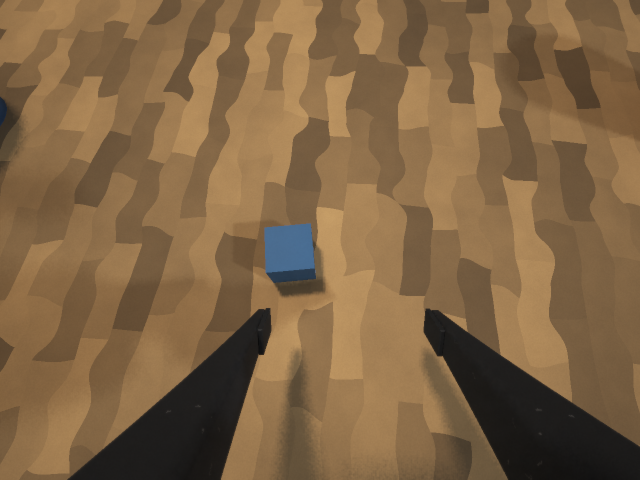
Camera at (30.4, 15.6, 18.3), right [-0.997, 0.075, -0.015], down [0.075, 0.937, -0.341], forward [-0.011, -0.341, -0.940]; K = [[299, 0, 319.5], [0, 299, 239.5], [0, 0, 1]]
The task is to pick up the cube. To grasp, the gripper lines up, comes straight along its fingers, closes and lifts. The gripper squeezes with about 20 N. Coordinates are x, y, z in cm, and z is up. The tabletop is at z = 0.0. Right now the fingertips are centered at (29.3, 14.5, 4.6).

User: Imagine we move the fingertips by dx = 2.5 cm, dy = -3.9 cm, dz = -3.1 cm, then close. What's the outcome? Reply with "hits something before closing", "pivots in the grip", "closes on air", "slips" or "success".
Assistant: success

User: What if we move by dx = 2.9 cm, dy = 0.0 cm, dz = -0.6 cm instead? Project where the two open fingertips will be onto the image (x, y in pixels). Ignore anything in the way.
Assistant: (210, 325) and (356, 326)

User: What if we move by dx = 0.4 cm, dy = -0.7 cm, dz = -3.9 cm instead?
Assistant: (275, 313) and (393, 314)
